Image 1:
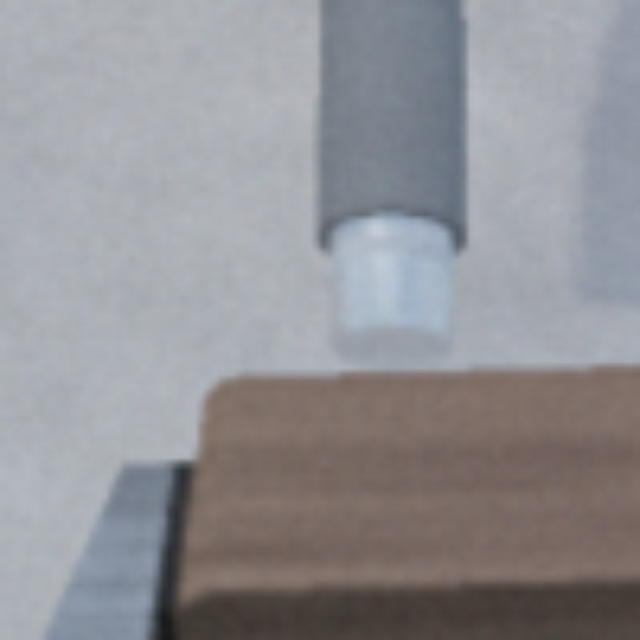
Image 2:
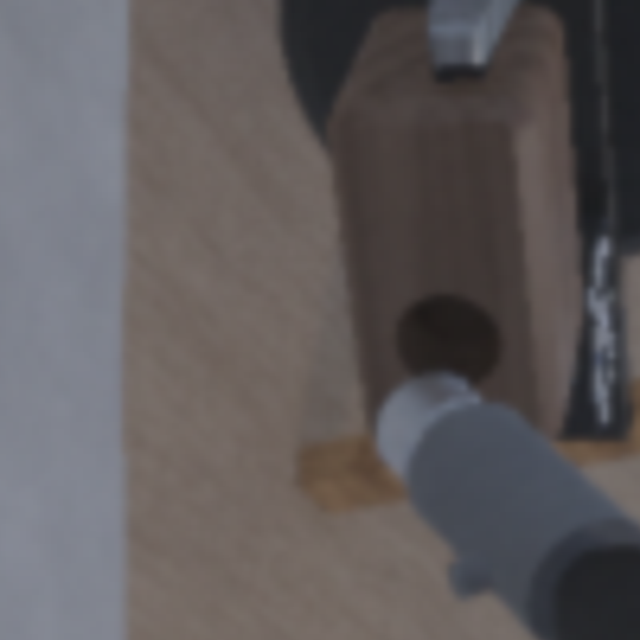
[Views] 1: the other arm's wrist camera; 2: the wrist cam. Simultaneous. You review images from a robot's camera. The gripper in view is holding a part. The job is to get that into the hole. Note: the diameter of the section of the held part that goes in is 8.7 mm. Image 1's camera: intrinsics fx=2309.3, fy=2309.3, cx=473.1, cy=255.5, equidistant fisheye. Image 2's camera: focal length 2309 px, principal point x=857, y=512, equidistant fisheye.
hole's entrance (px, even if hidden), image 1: x=387, y=465
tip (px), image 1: x=390, y=347
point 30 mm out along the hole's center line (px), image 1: x=392, y=215
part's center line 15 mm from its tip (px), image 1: x=391, y=152
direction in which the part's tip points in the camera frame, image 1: [0.01, 0.92, -0.39]
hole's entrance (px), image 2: x=448, y=342
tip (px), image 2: x=425, y=422
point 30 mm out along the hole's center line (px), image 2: x=391, y=546
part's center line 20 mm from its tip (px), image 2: x=542, y=537
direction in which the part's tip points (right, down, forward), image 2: [-0.56, -0.44, 0.70]
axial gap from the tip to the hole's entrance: 13.0 mm
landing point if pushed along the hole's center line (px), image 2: x=448, y=341
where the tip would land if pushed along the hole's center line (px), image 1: x=388, y=465
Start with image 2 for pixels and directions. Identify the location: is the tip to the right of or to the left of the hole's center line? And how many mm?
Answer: 0.0 mm
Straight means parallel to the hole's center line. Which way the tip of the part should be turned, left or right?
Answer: It should be turned to the right.
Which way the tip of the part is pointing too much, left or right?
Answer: It points too much to the left.
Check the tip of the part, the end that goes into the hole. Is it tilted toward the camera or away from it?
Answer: Away from it
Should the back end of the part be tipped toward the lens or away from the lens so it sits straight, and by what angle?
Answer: Away from the lens, 13°
